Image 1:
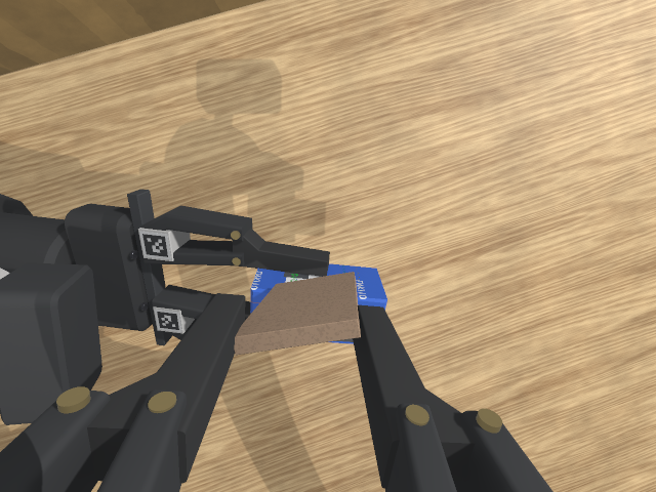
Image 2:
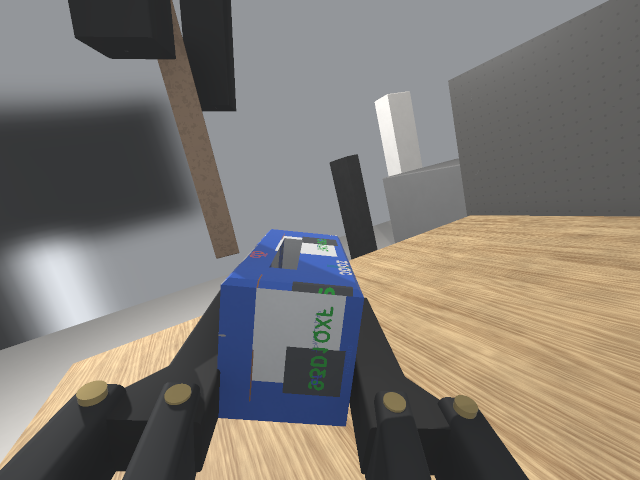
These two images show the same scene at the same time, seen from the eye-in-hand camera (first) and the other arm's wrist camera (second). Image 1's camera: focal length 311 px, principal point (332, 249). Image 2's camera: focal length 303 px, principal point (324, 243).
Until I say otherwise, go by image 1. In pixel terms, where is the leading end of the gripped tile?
(315, 283)

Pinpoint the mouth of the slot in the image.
(311, 314)

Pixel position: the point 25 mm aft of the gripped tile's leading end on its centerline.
(309, 300)

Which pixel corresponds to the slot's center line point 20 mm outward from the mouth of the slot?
(310, 341)

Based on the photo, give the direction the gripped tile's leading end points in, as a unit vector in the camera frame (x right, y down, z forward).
[0.05, -0.16, 0.99]

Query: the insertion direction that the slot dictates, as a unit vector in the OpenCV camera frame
[-0.04, -0.43, 0.90]

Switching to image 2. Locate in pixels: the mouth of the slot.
(289, 250)

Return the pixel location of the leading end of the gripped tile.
(225, 237)

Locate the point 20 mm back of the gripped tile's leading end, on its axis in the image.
(207, 171)

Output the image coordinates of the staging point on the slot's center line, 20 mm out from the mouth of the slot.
(295, 185)

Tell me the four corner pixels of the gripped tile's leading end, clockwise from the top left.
(215, 226), (231, 222), (239, 253), (216, 259)

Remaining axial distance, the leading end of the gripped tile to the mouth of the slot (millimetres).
2.2 mm

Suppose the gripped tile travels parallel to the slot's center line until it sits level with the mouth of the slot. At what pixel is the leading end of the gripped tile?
(225, 244)

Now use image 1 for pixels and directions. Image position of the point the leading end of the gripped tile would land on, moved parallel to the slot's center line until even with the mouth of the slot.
(315, 281)

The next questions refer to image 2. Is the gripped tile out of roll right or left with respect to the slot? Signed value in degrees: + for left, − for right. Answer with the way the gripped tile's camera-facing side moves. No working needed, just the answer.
-17

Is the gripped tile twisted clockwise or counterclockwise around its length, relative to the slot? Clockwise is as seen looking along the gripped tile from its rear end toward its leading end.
counterclockwise

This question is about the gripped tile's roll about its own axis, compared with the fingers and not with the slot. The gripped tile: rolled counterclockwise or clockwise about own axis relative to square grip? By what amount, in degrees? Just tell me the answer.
16 degrees counterclockwise

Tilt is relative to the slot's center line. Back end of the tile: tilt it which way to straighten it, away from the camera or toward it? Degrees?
Away from the camera, 5°

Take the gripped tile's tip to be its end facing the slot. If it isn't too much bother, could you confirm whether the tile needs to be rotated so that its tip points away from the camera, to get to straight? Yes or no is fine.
No

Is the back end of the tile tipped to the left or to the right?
left

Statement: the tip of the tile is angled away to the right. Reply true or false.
true
